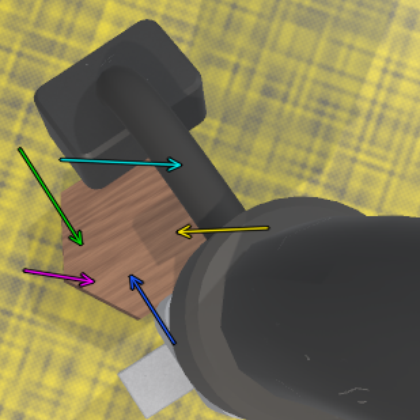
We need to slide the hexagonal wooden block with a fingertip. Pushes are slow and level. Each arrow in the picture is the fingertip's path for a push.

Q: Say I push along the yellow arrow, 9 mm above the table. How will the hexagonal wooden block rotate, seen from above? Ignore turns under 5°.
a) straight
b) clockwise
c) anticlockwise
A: a
